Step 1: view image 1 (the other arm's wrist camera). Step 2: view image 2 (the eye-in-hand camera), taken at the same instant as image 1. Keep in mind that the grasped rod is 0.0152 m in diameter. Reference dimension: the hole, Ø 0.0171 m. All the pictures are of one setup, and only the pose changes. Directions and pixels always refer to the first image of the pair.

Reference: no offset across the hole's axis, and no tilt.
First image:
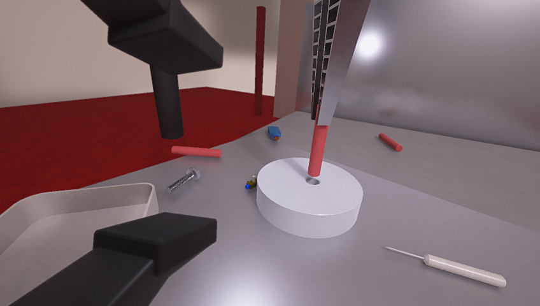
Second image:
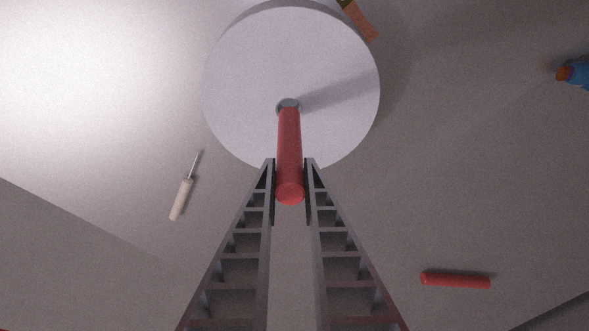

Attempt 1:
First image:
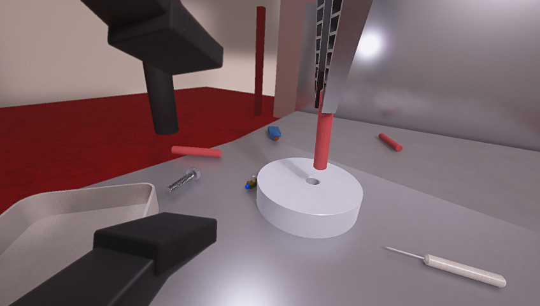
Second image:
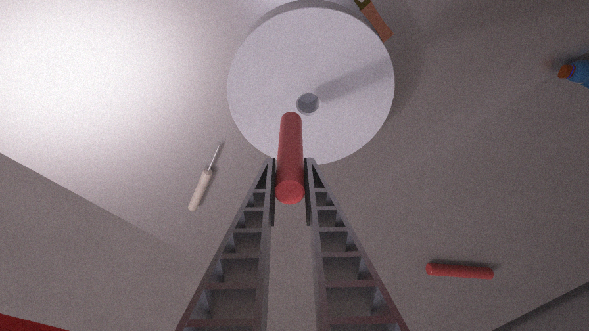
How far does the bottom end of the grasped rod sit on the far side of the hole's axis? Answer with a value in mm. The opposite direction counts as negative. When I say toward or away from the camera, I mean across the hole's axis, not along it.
-13.0
